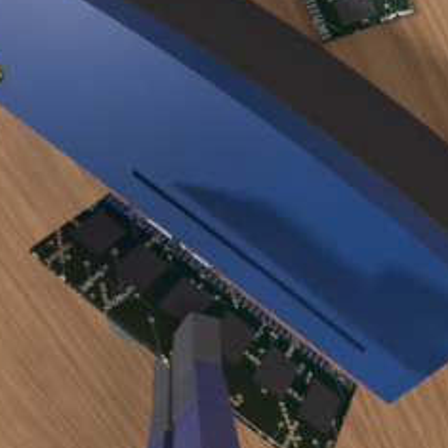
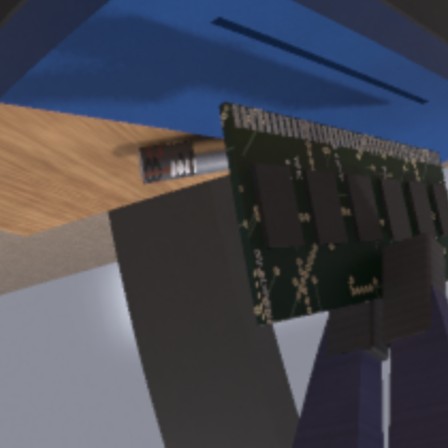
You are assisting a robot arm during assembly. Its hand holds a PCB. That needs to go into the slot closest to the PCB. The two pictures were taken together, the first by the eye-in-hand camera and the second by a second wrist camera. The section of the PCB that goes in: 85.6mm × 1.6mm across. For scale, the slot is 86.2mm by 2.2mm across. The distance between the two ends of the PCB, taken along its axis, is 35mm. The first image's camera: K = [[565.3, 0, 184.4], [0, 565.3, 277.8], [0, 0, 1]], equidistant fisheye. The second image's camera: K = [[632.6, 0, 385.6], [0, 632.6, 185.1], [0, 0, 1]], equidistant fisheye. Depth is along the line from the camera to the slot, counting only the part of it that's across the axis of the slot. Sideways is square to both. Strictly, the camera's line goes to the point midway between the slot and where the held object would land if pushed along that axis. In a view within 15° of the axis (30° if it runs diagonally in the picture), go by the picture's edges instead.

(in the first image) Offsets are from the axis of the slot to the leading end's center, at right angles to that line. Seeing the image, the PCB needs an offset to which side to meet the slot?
The left

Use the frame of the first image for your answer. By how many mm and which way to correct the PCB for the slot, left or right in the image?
1 mm left

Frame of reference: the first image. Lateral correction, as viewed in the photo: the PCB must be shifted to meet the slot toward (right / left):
Left

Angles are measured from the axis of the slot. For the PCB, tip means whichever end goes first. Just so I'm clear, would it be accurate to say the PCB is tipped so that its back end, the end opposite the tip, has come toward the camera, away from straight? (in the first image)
Yes

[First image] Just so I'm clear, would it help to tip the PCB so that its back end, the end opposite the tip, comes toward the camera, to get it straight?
No

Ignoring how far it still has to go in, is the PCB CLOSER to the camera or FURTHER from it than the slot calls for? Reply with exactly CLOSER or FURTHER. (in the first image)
CLOSER

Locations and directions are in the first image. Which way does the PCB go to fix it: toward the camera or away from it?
Away from the camera, 1 mm.

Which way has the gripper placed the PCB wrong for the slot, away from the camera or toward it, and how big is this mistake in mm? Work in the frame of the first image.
Toward the camera, 1 mm.
